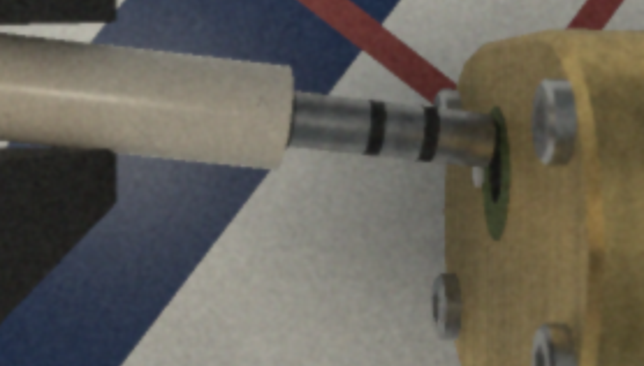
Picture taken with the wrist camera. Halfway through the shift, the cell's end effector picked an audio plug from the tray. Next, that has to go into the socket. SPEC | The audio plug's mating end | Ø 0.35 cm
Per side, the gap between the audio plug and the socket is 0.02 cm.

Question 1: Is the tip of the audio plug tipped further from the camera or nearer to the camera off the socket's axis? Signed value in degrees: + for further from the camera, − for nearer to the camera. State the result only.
3.8

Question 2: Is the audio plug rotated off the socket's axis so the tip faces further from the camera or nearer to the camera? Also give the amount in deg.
3.8 deg further

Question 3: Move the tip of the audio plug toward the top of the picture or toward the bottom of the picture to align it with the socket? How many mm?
2.0 mm down

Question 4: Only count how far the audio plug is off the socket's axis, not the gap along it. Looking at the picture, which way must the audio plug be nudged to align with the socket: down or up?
Down

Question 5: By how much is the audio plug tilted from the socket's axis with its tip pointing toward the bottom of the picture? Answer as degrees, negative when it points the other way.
5.8

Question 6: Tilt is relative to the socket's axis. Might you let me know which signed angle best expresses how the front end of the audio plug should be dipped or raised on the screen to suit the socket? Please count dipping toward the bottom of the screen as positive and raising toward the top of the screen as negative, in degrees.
-5.8°

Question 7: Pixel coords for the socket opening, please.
[495, 173]

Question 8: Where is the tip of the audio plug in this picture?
[495, 141]

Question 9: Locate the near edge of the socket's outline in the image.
[502, 173]

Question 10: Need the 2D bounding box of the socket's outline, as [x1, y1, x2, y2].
[489, 143, 502, 203]

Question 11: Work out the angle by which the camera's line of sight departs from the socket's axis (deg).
78.0

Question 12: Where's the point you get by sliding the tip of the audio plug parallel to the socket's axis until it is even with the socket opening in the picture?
[499, 141]
